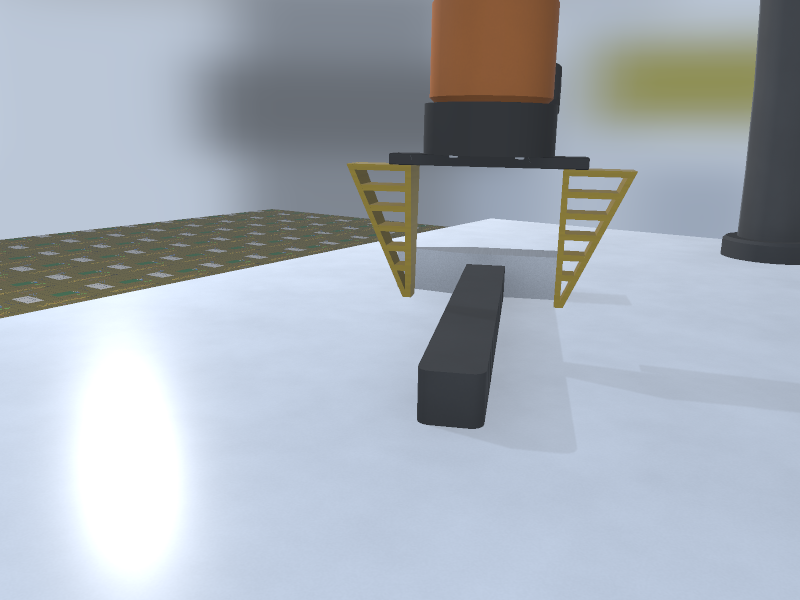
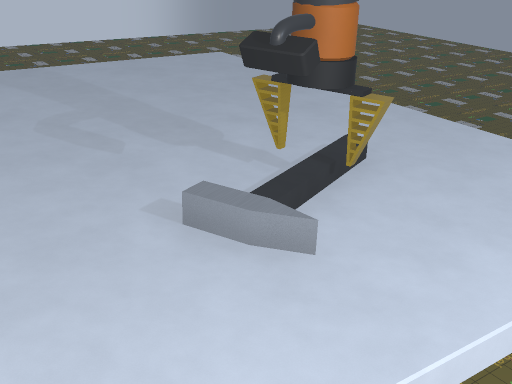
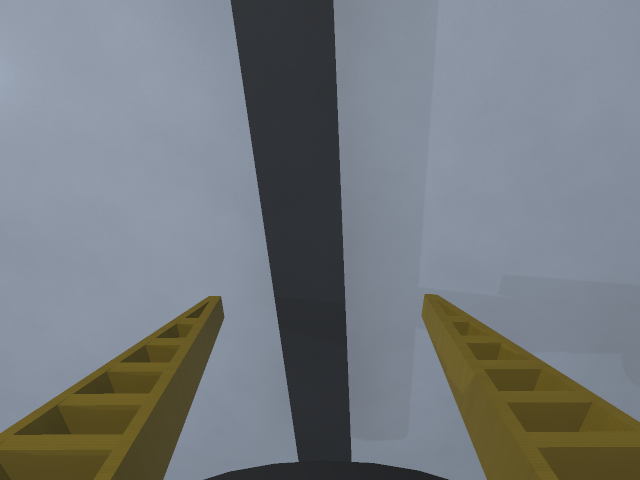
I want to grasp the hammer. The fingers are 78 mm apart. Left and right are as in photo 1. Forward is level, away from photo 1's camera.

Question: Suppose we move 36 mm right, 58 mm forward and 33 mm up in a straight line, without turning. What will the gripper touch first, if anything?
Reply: Nothing
